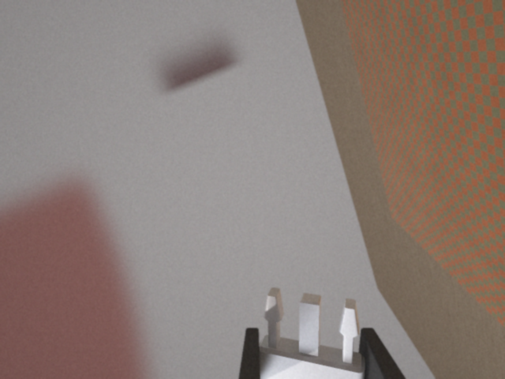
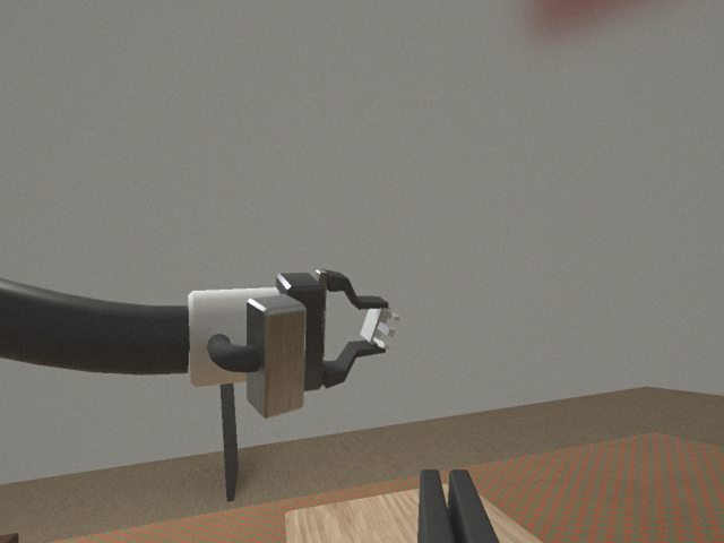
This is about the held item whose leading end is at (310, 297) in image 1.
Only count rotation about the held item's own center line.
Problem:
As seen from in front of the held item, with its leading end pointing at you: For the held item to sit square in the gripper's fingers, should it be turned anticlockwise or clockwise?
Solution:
Anticlockwise

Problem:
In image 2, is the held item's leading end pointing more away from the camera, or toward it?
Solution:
Toward
